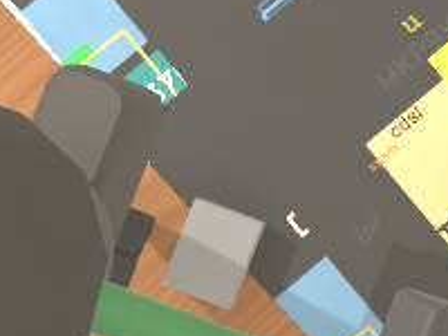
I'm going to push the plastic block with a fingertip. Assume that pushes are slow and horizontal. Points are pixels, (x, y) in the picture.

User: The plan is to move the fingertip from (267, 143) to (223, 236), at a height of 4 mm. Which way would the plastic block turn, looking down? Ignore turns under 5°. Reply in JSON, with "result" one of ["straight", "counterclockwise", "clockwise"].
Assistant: {"result": "straight"}
